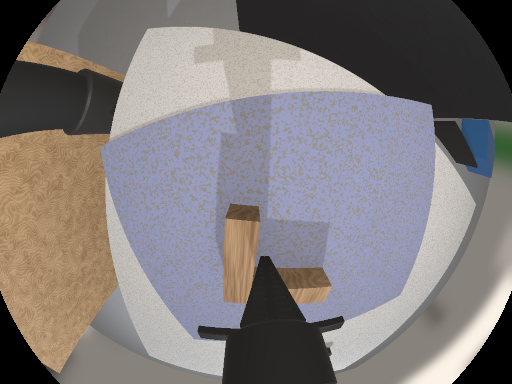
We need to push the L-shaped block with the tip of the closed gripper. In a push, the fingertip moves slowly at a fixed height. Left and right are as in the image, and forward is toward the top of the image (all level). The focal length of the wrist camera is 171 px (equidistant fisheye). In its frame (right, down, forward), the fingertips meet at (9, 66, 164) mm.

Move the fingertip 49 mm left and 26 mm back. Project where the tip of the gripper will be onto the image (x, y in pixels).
(219, 275)

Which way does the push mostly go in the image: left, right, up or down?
left

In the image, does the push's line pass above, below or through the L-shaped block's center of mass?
Above it

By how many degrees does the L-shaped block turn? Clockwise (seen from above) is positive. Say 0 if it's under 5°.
-29
